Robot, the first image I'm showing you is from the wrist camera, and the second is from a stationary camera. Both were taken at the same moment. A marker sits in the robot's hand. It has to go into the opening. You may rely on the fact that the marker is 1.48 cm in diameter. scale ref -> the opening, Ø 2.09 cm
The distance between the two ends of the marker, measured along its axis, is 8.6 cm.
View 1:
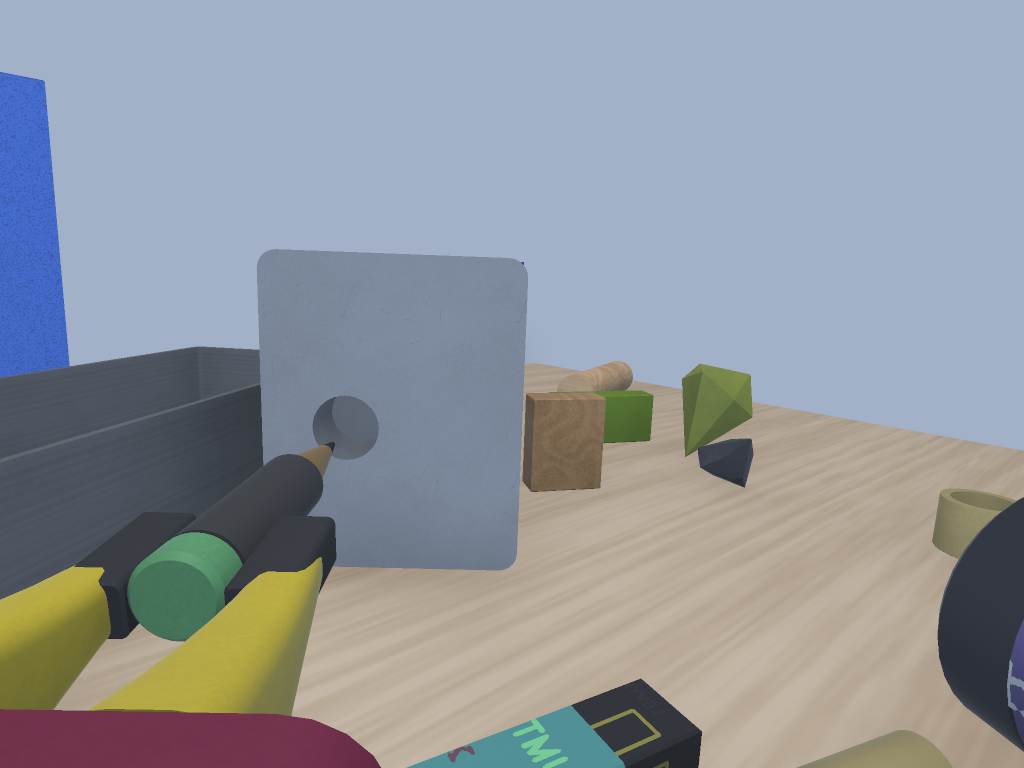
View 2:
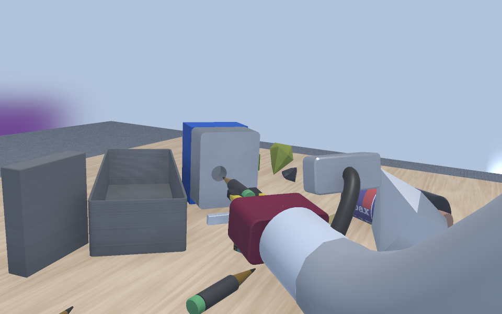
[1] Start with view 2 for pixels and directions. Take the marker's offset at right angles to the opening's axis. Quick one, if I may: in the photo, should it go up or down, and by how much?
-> Up, 0.9 mm
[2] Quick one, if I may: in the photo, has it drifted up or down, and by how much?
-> Down, 0.9 mm
